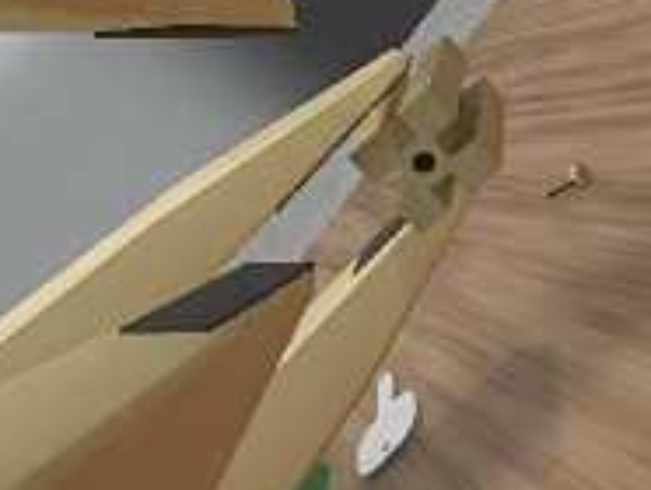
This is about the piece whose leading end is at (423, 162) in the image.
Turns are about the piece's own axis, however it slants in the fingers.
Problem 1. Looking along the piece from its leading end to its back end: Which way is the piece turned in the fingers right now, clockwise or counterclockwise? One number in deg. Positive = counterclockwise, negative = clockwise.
-7
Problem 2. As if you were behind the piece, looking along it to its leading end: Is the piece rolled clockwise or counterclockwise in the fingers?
counterclockwise
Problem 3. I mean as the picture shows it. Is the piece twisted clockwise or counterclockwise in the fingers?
clockwise
